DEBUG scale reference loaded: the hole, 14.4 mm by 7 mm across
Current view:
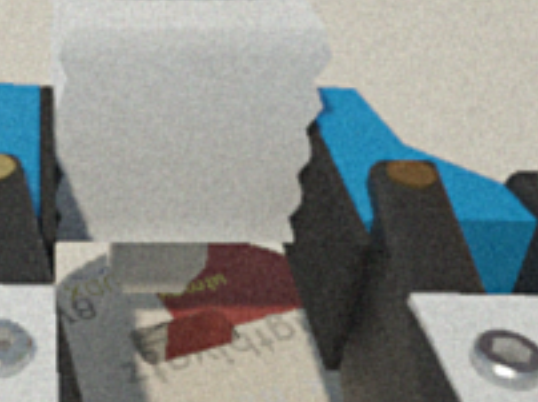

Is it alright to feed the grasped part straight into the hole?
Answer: Not yet. Tilt the grasped part's tail end 2.1° to the left, pivoting on its tip. Twist it 18.2° anticlockwise, as seen from its tail end. Shift the grasped part 4.9 mm to the right and 1.9 mm nearer to the camera. Then guide it straight in.

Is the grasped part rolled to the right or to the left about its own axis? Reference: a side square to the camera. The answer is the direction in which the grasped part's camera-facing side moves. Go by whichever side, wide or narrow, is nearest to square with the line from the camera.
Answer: right
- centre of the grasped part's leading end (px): (151, 285)
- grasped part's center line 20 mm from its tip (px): (164, 163)
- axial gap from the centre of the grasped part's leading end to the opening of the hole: 7.0 mm
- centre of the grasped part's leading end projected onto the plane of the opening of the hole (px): (149, 322)
